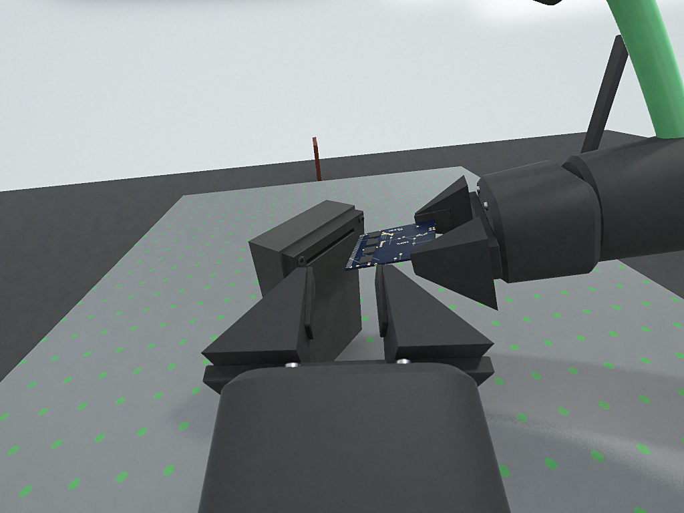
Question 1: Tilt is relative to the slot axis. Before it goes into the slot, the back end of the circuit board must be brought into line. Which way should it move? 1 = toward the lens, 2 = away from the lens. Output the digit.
1
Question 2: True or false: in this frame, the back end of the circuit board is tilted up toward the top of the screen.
True
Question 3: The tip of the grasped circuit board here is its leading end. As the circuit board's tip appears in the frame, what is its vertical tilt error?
Tip tilted down
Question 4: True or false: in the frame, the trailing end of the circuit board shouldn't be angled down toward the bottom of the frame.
False
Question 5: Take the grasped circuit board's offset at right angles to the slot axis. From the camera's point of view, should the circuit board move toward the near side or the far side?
Toward the near side.
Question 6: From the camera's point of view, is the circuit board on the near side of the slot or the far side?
The far side.
